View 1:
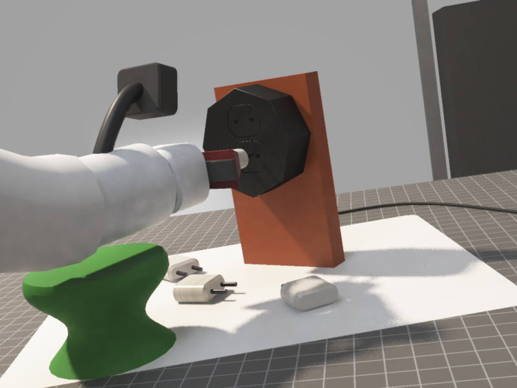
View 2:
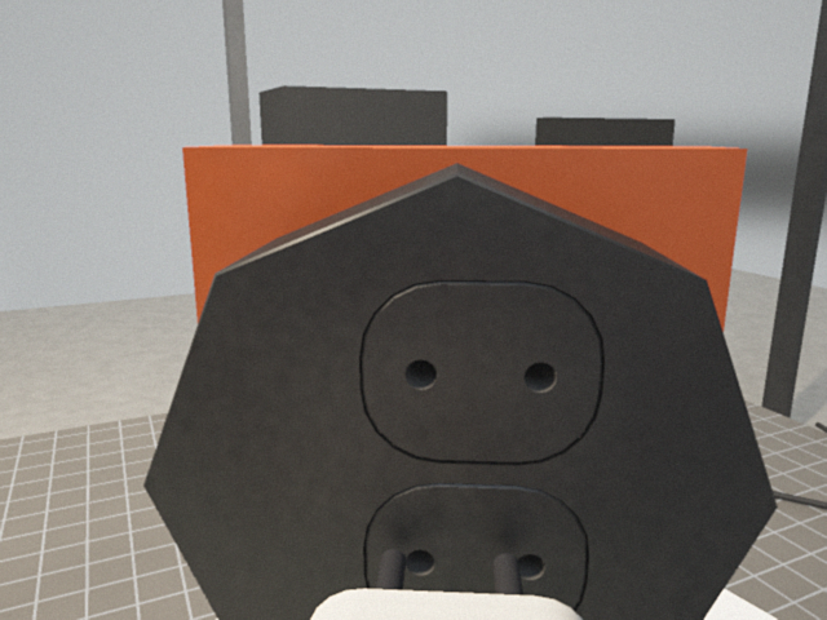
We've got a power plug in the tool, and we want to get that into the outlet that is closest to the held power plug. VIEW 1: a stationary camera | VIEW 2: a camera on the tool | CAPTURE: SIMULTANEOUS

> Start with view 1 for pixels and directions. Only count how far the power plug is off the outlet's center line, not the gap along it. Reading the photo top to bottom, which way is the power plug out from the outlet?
Toward the top

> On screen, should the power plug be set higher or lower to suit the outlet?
lower

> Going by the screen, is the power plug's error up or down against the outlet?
The error is up on the screen.

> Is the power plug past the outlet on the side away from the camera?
Yes

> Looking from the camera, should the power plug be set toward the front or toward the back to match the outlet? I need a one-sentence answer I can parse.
It should be set toward the front.

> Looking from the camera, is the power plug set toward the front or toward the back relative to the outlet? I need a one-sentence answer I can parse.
It is set toward the back.
